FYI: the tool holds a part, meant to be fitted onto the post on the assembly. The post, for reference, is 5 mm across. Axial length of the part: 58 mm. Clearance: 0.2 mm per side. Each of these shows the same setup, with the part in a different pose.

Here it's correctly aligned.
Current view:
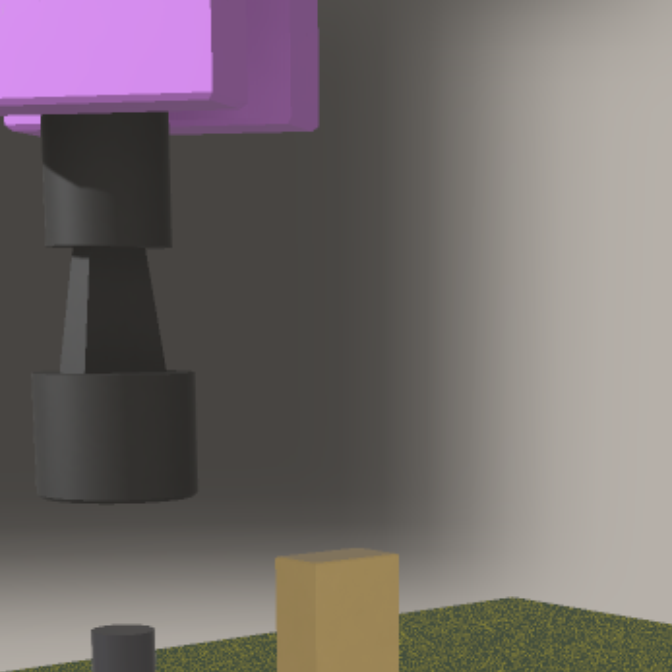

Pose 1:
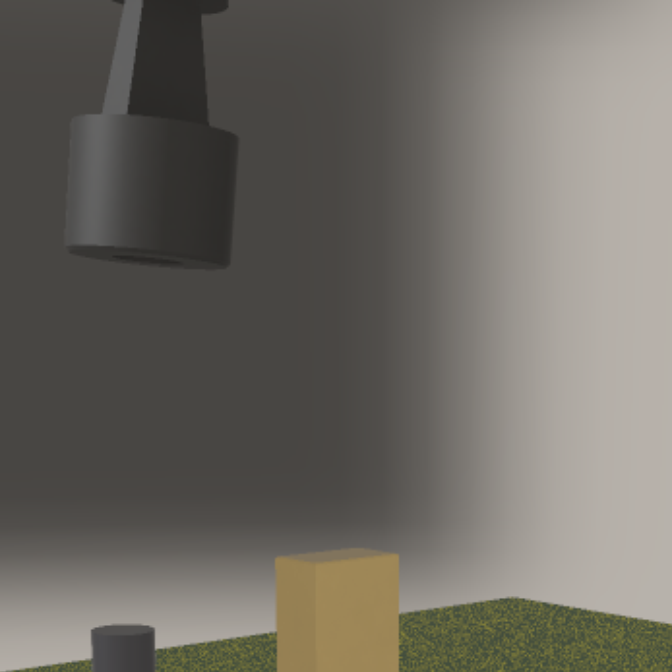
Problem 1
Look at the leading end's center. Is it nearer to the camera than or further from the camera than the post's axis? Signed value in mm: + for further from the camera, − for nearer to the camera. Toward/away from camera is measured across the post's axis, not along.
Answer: -1.2

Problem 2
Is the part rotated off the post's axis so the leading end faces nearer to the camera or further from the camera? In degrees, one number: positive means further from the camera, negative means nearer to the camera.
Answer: -3

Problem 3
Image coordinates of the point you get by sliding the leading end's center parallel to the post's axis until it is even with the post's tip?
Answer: (159, 631)

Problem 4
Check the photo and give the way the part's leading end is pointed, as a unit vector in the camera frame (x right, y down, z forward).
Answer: [-0.09, 0.98, 0.15]

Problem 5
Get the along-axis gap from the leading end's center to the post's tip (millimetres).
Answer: 28.7 mm

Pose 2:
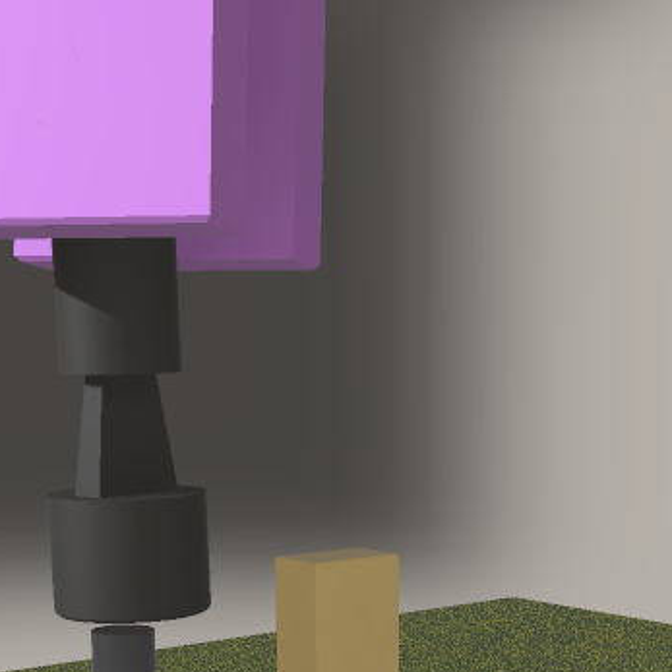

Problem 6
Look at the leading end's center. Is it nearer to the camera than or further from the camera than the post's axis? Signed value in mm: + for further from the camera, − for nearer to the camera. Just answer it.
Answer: 2.0

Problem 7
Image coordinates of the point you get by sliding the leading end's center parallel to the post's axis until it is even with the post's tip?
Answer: (133, 625)

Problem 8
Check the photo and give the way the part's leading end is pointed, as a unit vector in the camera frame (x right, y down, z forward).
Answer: [0.02, 0.98, 0.22]

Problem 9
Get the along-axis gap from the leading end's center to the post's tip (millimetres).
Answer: 1.2 mm

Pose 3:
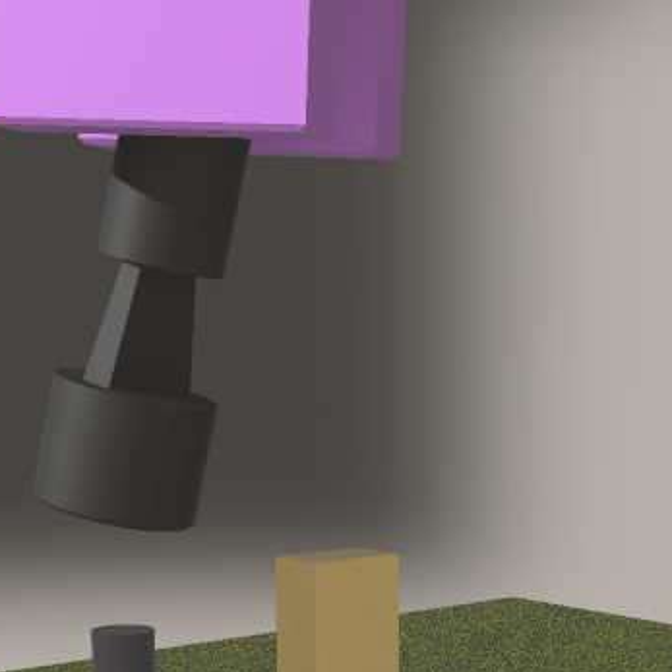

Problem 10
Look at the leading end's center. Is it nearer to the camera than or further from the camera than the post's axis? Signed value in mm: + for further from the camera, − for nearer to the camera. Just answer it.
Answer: -2.4

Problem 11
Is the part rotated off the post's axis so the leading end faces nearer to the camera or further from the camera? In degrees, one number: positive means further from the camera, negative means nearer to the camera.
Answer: 5

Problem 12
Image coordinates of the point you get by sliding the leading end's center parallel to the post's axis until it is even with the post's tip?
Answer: (118, 635)

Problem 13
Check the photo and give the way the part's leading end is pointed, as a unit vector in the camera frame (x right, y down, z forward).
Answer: [-0.23, 0.94, 0.26]

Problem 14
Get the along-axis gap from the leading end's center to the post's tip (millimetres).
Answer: 9.9 mm

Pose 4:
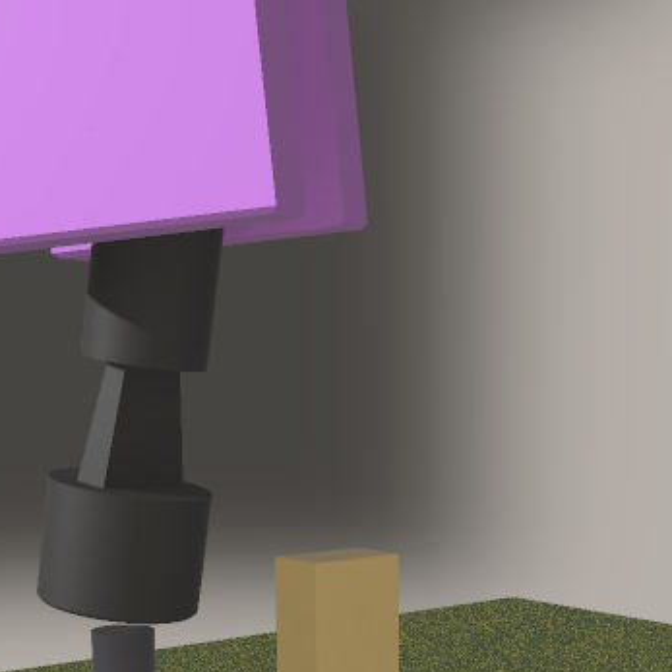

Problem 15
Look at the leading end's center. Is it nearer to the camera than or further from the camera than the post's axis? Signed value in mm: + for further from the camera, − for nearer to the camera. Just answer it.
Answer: -2.3

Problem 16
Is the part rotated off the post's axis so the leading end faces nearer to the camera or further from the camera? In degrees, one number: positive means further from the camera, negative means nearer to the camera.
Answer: 4

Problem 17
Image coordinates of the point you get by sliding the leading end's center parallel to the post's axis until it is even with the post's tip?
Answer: (118, 635)

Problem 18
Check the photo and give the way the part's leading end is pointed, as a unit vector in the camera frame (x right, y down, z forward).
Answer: [-0.15, 0.96, 0.25]

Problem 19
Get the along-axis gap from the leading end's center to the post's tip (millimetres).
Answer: 2.5 mm

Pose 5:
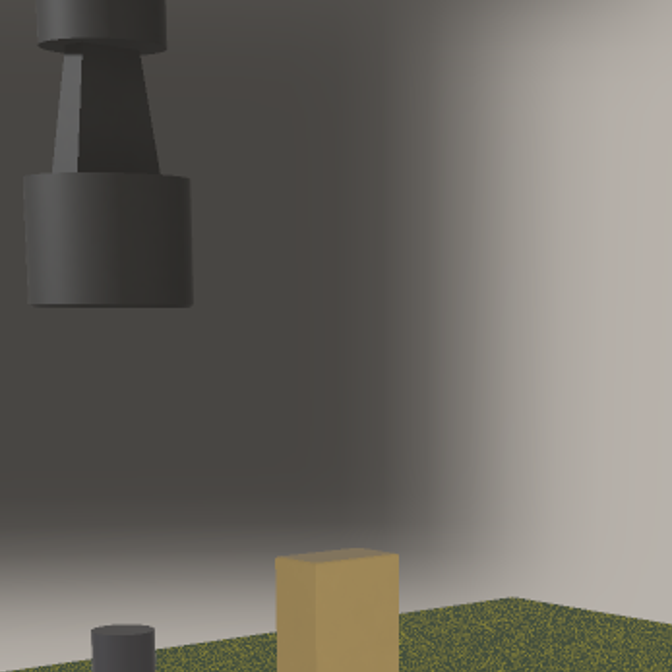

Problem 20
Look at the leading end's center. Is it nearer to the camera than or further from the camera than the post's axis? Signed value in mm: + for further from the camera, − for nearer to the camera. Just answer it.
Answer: 0.0

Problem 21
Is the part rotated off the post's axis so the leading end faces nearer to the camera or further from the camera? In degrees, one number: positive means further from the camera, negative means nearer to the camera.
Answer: 0

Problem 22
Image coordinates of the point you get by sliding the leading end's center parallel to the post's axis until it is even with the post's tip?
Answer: (123, 629)

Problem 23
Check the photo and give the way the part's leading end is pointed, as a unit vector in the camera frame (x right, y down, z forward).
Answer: [0.00, 0.98, 0.22]

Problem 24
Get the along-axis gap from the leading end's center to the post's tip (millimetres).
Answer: 25.2 mm

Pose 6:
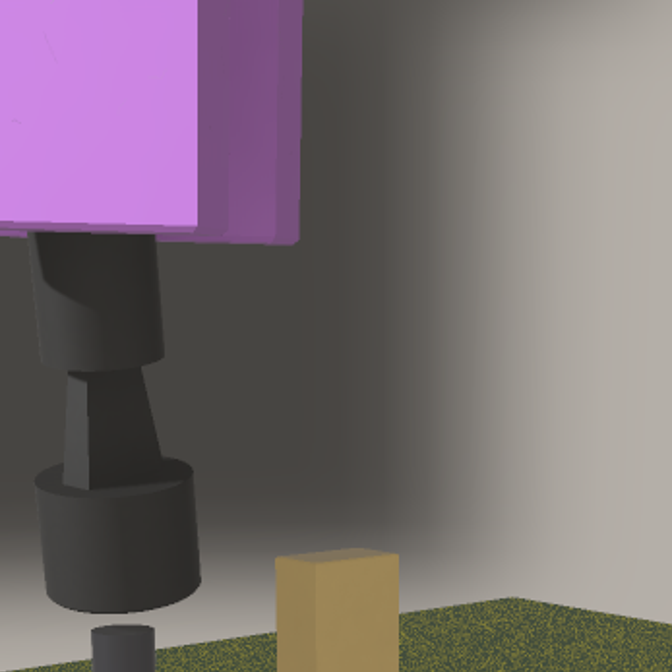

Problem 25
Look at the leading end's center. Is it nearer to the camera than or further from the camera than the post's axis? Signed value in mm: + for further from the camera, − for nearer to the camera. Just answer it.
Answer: 3.7

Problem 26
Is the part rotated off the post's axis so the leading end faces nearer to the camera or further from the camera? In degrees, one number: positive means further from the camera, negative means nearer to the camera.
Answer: 10

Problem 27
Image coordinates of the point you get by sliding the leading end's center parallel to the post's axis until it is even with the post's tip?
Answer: (125, 621)

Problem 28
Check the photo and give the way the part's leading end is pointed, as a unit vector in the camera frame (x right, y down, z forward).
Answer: [0.02, 0.92, 0.40]

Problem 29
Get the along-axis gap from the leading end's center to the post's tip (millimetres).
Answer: 2.8 mm

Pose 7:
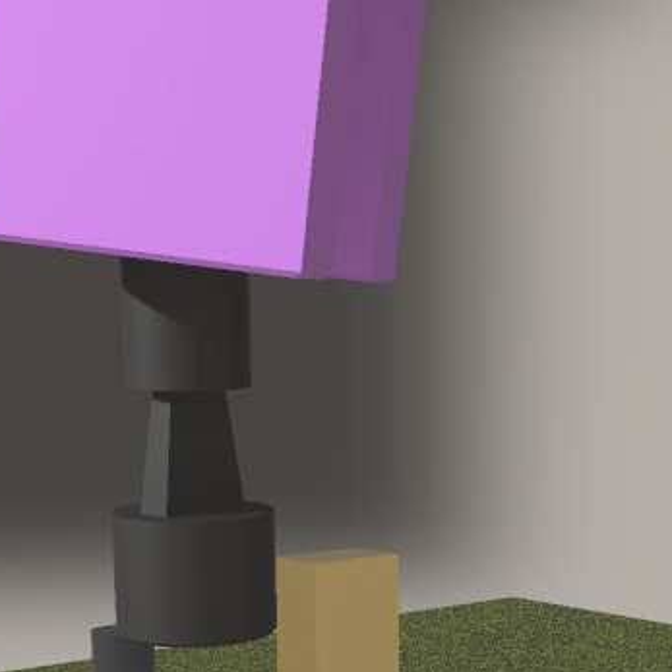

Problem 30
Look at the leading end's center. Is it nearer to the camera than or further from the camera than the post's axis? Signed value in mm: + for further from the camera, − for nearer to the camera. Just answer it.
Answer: -3.3

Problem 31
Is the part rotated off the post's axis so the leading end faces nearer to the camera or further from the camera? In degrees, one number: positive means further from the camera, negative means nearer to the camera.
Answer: 2

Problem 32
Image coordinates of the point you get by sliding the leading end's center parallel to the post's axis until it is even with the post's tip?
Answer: (197, 635)

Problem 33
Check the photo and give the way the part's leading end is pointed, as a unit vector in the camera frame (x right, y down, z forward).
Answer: [0.00, 0.97, 0.25]

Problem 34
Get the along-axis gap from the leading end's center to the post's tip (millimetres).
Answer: 0.3 mm
